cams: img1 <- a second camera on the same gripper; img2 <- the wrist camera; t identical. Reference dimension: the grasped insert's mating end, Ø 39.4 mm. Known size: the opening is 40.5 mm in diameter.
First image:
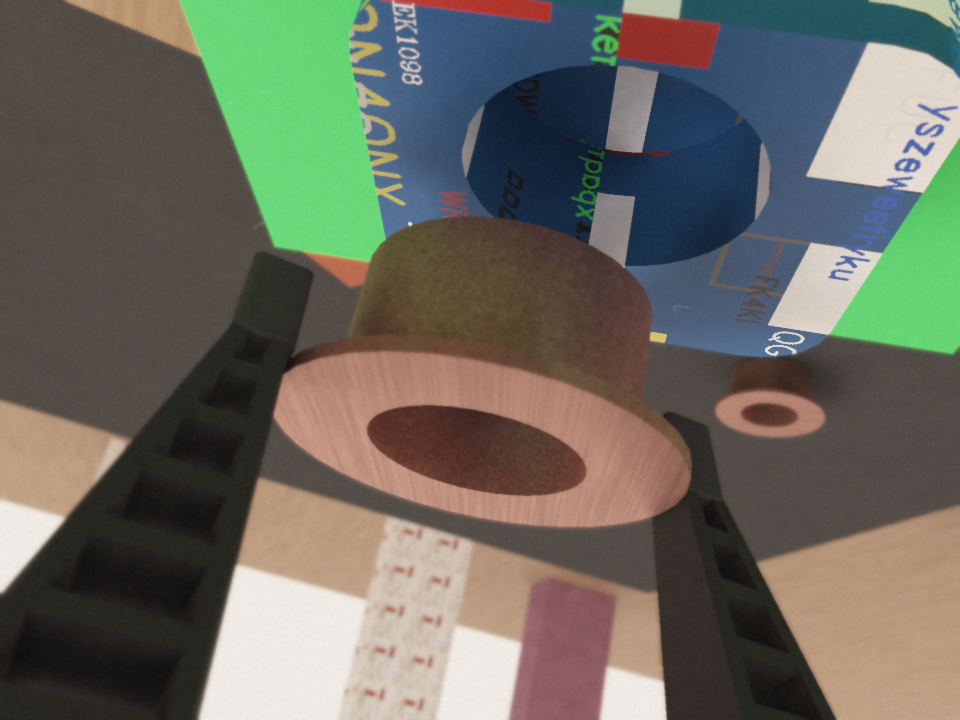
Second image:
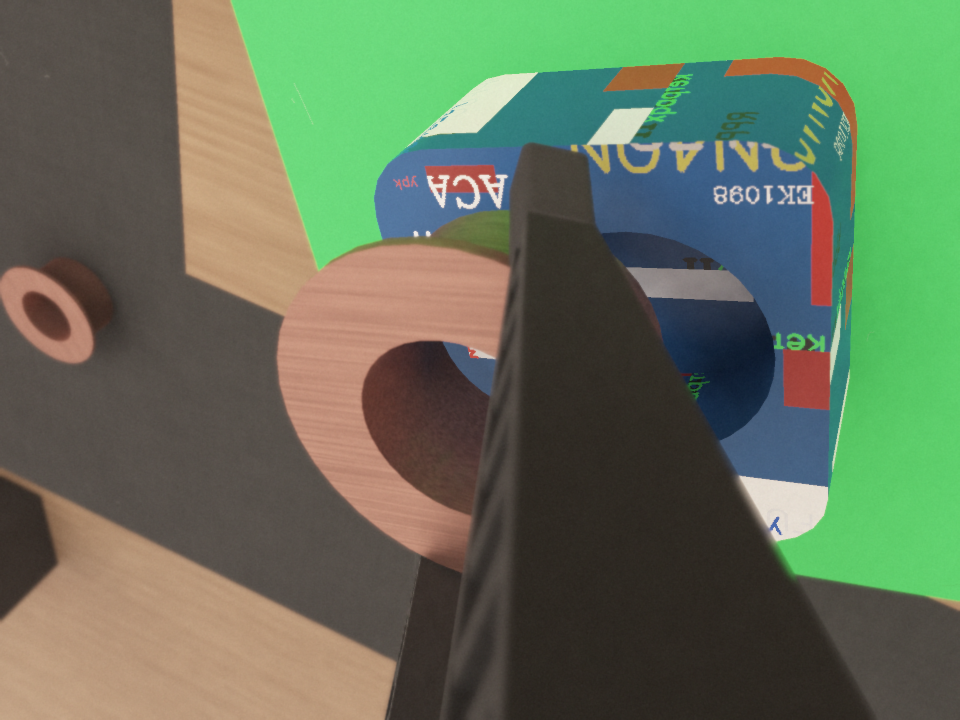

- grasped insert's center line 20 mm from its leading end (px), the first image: [479, 436]
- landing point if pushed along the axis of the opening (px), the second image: [560, 283]
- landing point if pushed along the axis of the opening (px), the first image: [526, 217]
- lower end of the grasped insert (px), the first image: [507, 304]
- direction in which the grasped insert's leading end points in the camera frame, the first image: [0.20, -0.88, 0.44]
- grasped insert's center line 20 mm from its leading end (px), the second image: [469, 423]
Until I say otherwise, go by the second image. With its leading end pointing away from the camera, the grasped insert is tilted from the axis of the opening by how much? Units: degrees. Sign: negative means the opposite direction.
0
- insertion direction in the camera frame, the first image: [0.20, -0.88, 0.44]
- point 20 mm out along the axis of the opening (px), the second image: [600, 429]
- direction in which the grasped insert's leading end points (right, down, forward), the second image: [0.39, -0.56, 0.72]
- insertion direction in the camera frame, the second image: [0.39, -0.56, 0.72]
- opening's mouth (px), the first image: [611, 179]
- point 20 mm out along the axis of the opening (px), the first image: [589, 308]
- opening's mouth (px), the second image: [639, 349]
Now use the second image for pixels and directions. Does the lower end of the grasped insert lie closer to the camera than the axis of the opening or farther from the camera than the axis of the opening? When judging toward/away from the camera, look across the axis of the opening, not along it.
closer
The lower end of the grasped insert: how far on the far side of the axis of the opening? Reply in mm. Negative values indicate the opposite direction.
-3.7
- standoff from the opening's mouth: 14.7 mm
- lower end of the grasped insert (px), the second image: [526, 336]
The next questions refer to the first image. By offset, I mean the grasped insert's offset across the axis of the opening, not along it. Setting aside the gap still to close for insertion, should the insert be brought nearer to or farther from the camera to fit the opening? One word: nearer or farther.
nearer
